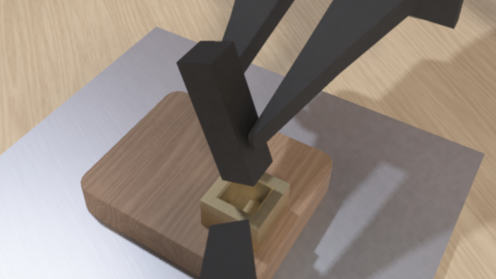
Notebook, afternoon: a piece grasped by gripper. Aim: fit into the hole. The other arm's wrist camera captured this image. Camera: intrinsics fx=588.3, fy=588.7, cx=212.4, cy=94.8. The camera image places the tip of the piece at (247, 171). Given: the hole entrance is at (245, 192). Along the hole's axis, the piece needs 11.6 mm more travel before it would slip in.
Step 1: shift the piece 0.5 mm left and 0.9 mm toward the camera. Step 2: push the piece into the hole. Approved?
No. Swing the piece's back end 18° right and 11° toward the camera, pivoting on its tip. Then make that move, and slide it straight in.
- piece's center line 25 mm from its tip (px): (229, 119)
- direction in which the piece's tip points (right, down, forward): [0.30, 0.82, 0.48]
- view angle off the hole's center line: 38°
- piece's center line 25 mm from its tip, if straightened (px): (249, 126)
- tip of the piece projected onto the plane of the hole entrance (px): (247, 190)
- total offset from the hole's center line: 1.1 mm
